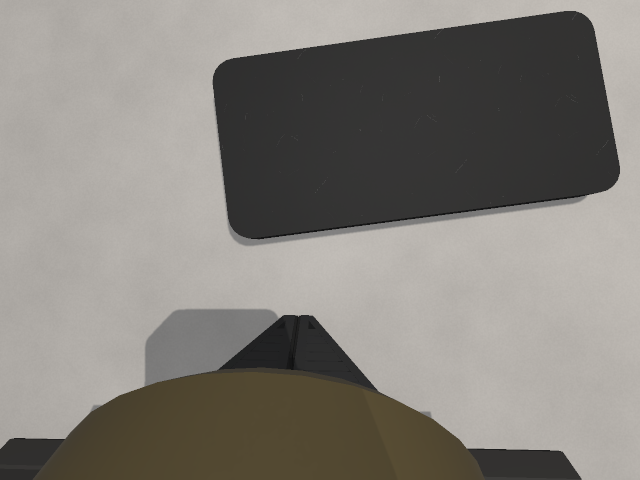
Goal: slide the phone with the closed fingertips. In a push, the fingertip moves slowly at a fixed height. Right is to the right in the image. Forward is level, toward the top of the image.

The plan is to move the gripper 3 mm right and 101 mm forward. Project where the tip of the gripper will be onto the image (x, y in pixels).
(308, 70)

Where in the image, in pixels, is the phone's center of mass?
(408, 128)

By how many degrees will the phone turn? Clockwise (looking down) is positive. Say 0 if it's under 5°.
40

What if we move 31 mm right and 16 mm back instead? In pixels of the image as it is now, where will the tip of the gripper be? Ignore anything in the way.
(379, 372)

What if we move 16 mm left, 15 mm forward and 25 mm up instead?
(234, 300)

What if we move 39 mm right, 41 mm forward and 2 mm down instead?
(397, 220)
